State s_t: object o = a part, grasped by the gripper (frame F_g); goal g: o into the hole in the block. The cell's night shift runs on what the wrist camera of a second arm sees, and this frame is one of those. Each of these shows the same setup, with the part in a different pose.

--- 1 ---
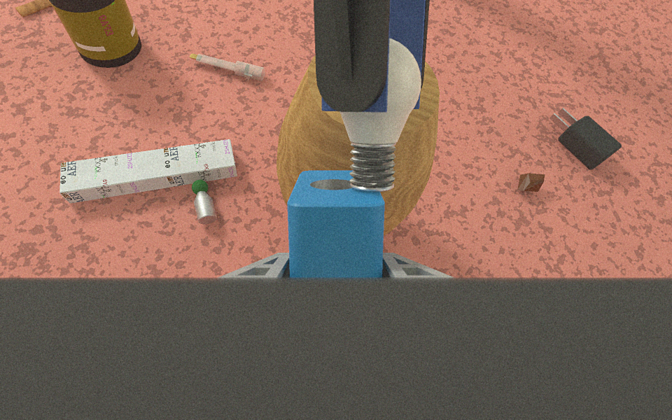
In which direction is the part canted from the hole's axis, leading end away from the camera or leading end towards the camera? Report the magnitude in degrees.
0.2° away
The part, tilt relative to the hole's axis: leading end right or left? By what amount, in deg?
0.5° left
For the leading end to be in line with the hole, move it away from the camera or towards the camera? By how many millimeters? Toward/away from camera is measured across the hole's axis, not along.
5.7 mm away

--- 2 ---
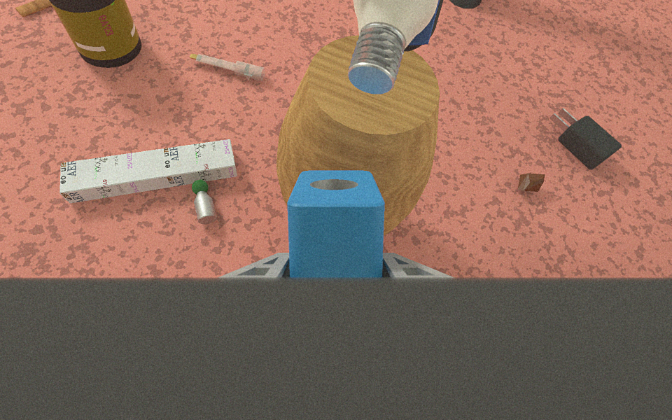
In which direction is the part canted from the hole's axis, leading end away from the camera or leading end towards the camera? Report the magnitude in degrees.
32.0° towards
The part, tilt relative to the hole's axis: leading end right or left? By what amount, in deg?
14.9° left
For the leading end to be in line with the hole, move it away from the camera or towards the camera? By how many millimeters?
7.2 mm away

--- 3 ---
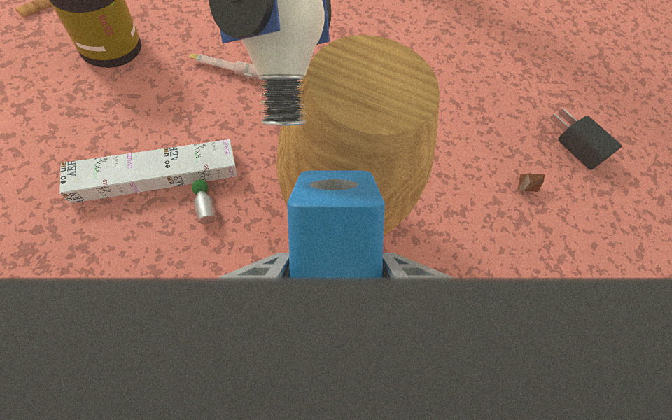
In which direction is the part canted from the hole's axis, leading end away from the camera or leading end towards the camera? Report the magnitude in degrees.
0.3° away
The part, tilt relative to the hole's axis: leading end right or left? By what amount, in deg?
0.2° right
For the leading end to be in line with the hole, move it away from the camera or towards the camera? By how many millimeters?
1.0 mm away

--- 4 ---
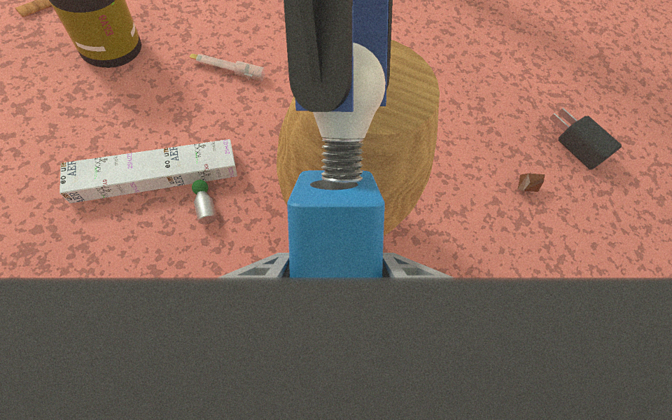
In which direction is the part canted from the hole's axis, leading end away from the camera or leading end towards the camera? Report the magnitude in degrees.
2.3° towards
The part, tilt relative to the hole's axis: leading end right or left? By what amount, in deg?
1.4° left
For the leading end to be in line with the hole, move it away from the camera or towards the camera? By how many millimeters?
4.0 mm towards

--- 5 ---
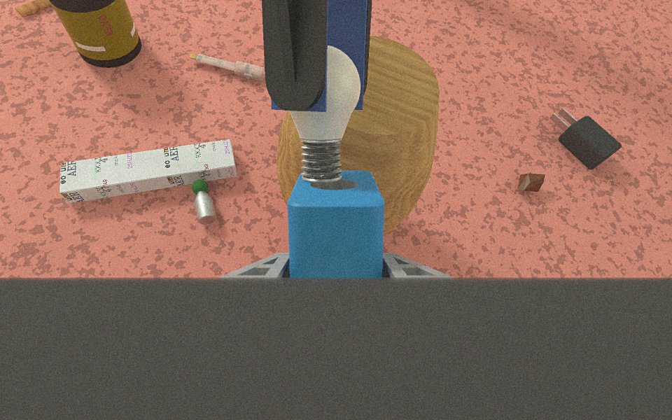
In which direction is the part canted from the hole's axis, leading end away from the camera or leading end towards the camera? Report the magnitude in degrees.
0.0°
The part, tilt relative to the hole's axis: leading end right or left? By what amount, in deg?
0.0°
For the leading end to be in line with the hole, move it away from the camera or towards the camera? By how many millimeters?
7.6 mm towards

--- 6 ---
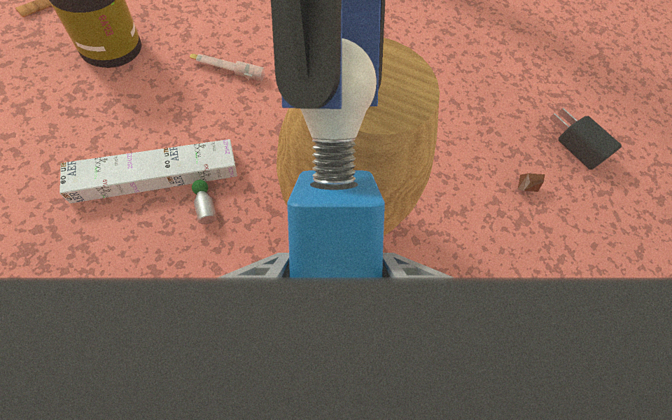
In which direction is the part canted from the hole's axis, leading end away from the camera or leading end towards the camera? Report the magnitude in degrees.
0.0°
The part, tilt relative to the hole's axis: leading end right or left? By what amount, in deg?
0.0°
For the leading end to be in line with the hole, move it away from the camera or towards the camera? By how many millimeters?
0.0 mm

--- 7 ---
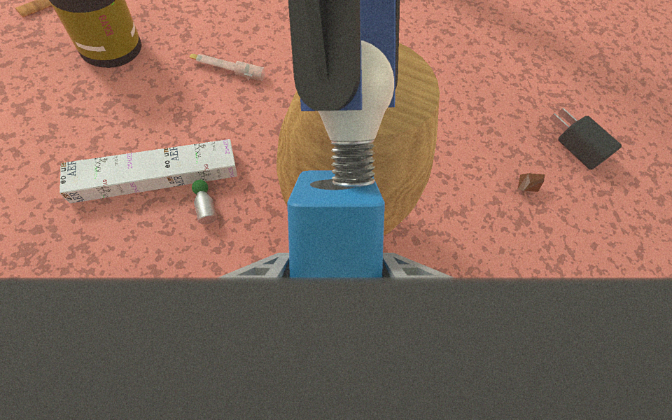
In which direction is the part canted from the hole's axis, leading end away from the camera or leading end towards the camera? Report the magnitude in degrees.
1.1° towards
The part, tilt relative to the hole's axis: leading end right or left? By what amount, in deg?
1.9° right
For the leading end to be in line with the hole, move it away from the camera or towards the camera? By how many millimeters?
0.9 mm away

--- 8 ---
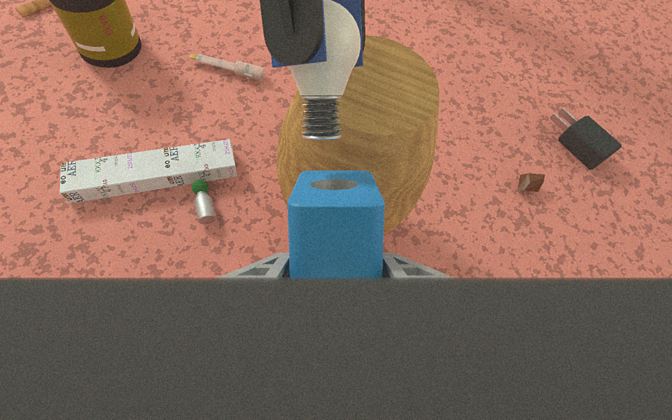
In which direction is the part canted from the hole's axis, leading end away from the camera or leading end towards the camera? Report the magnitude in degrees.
0.0°
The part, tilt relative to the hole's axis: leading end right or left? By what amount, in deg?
0.0°
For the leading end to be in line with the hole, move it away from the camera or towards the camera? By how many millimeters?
11.7 mm towards
